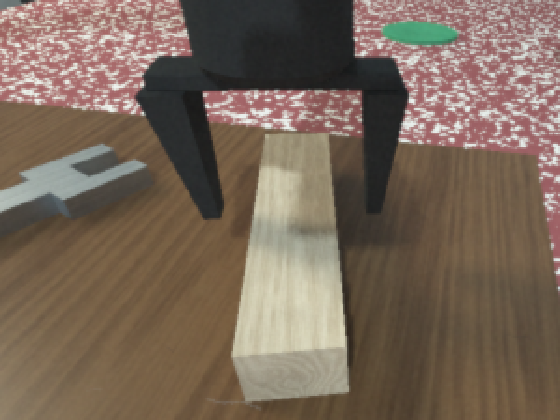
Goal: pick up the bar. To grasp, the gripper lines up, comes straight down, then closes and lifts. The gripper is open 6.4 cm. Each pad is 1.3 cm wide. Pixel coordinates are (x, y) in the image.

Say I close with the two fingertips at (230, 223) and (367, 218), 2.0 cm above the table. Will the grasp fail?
No.
